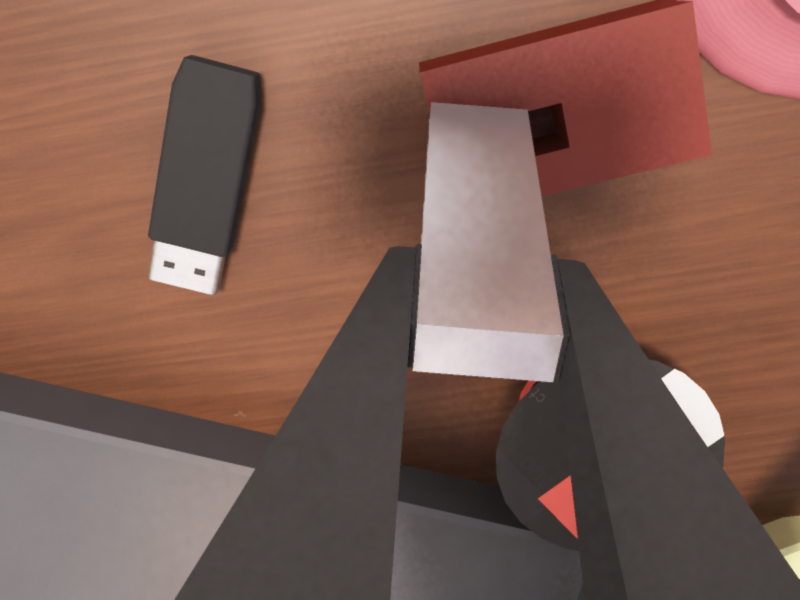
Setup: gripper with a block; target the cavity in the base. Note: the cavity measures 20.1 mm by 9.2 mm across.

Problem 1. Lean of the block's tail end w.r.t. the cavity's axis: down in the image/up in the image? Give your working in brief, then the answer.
Leading end at x=477, y=124
50 mm back along its center line: x=482, y=266
If it were straight, that would be at x=501, y=179
The difference has a component of 90.7 px down in the image
At about 6.59 px/mm, that's 90.7 / 6.59 = 13.8 mm
Its tail end leans asin(13.8 / 50) = 16° that way, so its leading end points up in the image
=> down
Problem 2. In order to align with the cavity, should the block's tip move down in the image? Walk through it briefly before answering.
Leading end at x=477, y=124, cavity at x=516, y=137
Gap along the axis ≈ 1.5 mm
Pushed straight in, it lands at x=476, y=123
Its miss has a component of 13.9 px up in the image
Scale that way ≈ 5.01 px/mm
Offset = 13.9 / 5.01 = 2.8 mm
=> yes
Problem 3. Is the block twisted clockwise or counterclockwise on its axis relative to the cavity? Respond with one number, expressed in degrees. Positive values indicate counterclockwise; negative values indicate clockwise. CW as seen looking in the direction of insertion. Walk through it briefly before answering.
Across its leading end, its midline runs from x=429, y=121 to x=524, y=128
Matched to the cavity, that would run from x=430, y=134 to x=524, y=114
So it's rolled about 18° clockwise
=> -18
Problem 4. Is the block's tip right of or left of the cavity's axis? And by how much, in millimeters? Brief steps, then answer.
Leading end at x=477, y=124, cavity at x=516, y=137
Gap along the axis ≈ 1.5 mm
Pushed straight in, it lands at x=476, y=123
Its miss has a component of 40.6 px left
Scale that way ≈ 4.98 px/mm
Offset = 40.6 / 4.98 = 8.2 mm
=> left, 8.2 mm
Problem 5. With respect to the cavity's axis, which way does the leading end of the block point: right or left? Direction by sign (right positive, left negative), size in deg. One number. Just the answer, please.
2
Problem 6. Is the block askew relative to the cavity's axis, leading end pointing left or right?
right
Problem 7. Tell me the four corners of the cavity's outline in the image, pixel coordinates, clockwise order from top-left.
x=462, y=127, x=561, y=102, x=569, y=147, x=472, y=171
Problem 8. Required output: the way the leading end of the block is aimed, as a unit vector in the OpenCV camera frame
[0.06, -0.60, 0.80]
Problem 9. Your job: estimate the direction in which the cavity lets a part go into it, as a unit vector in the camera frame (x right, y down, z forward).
[0.02, -0.35, 0.94]
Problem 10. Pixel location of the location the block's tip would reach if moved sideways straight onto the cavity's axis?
x=517, y=138
